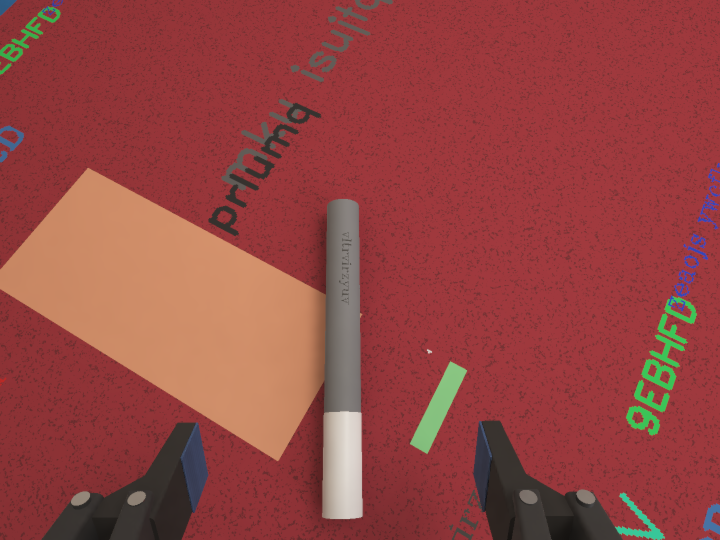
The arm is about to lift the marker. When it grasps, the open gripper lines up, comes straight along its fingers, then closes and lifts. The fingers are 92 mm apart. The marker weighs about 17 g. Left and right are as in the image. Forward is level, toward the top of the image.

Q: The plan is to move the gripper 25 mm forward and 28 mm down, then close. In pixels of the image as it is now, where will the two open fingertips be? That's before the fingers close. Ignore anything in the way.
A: (231, 384) and (456, 382)

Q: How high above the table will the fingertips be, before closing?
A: 24 mm

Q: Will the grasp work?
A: No

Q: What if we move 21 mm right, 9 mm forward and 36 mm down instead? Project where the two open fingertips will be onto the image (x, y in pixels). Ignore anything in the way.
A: (283, 425) and (506, 424)

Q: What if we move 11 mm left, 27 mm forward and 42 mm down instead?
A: (215, 385) and (425, 383)

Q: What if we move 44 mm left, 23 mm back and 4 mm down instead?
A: (67, 522) and (345, 521)
